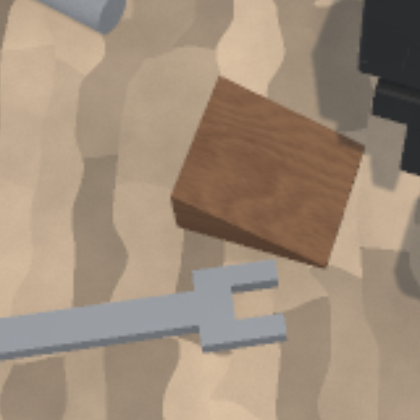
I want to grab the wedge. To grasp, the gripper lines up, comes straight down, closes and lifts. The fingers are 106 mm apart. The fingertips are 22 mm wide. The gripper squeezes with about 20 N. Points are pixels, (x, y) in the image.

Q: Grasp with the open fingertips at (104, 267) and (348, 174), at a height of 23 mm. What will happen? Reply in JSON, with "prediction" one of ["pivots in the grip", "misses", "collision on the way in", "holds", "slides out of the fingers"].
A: {"prediction": "slides out of the fingers"}
